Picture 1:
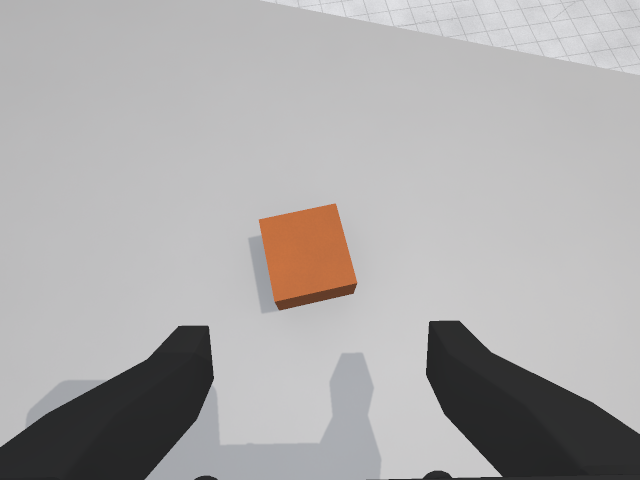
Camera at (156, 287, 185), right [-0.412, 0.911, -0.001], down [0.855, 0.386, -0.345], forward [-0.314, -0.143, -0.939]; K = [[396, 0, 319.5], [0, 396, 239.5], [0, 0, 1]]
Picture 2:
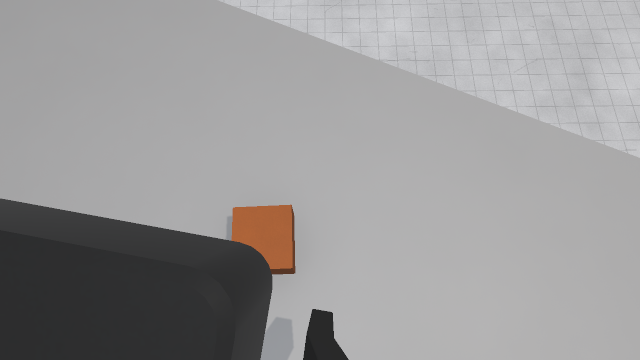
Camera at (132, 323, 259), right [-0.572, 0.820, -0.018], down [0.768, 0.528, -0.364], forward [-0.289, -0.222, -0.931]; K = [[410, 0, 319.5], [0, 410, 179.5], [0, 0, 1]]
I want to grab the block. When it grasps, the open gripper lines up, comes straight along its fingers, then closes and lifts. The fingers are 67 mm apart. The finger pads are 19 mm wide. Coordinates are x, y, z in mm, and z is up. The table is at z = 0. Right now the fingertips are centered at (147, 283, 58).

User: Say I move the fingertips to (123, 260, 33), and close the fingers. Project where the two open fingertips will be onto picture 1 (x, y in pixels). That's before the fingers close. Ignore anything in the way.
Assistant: (208, 276) and (377, 272)

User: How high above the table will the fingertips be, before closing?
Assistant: 33 mm

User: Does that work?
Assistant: No.

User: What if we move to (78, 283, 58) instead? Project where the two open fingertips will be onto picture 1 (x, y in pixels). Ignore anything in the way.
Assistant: (305, 174) and (488, 171)
